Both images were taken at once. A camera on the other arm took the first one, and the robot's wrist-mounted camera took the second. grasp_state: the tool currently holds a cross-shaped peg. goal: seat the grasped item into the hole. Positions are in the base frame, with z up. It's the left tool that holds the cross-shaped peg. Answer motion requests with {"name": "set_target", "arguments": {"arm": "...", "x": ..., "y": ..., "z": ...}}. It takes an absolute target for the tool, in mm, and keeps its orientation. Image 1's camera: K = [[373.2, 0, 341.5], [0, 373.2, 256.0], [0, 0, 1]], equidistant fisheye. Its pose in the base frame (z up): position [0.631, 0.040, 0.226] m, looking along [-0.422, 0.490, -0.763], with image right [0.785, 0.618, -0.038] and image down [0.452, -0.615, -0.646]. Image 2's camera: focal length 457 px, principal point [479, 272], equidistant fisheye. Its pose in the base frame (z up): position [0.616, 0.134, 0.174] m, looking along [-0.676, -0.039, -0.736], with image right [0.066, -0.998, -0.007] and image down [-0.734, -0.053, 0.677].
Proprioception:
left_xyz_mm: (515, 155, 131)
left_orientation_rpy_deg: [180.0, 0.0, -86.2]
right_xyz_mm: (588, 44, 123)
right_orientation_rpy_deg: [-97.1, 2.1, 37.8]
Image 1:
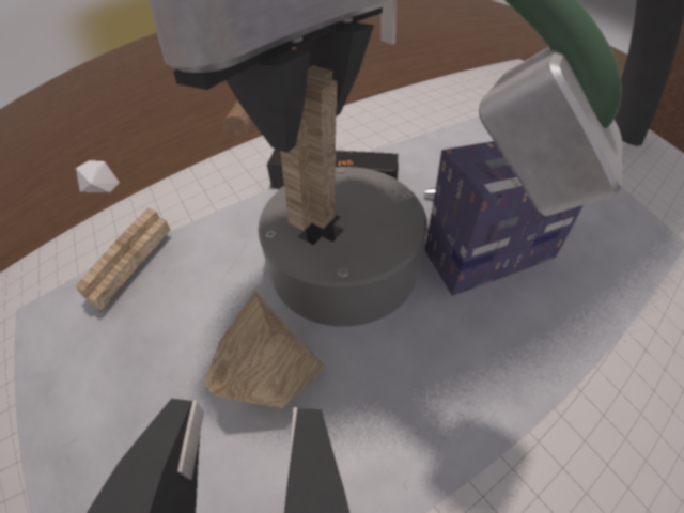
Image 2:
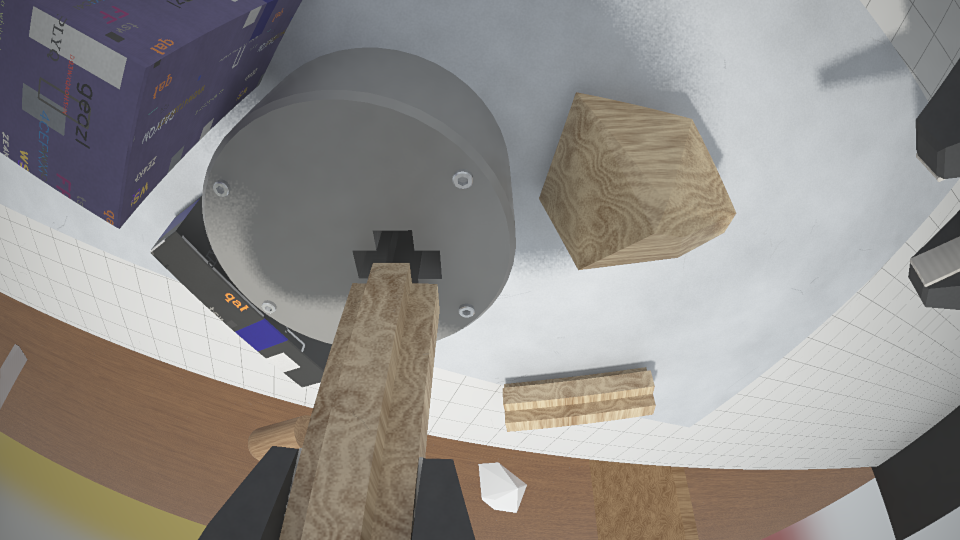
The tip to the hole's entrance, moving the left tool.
{"name": "set_target", "arguments": {"arm": "left", "x": 521, "y": 155, "z": 123}}
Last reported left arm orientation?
[180.0, 0.0, -86.2]
